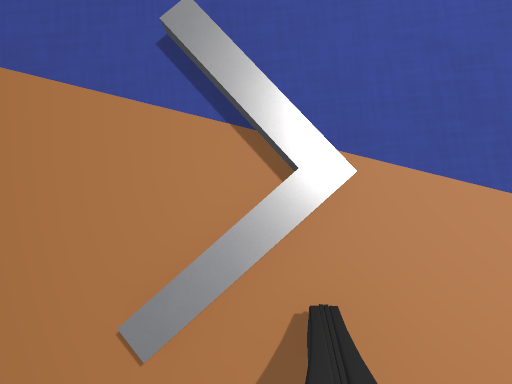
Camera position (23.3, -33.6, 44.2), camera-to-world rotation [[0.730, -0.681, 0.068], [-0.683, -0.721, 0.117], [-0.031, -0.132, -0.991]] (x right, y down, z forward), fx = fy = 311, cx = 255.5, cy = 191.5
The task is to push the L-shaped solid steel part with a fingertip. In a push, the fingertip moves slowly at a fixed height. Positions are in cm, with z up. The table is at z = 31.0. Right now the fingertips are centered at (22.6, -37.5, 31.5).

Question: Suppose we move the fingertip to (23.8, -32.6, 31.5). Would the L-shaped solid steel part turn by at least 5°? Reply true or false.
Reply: false
